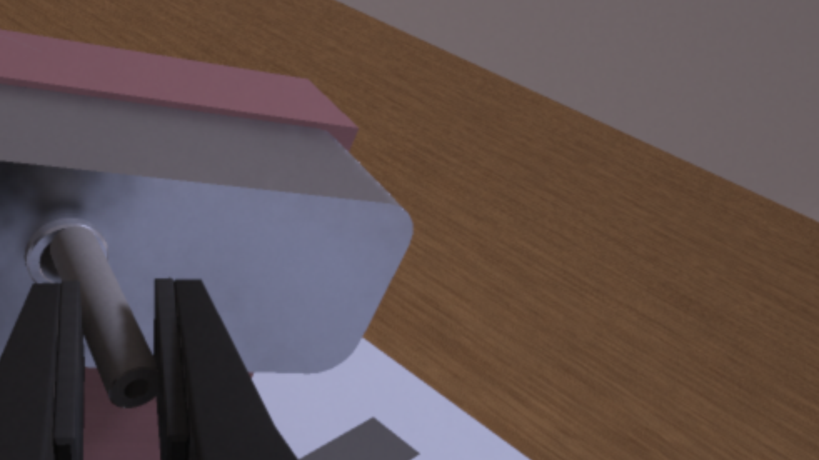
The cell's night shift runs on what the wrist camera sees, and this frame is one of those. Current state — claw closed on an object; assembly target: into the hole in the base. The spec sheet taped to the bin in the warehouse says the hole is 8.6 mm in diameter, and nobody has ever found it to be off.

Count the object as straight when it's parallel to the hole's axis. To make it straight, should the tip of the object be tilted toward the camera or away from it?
The tip should be tilted 4.6° away from the camera.
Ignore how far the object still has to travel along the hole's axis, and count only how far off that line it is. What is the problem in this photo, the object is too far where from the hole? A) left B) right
B
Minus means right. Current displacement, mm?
-1.4 mm
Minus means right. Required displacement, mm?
1.4 mm
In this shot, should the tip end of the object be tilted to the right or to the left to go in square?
It should be tilted to the right.
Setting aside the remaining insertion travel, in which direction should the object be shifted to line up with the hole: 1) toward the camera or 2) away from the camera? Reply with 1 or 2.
2
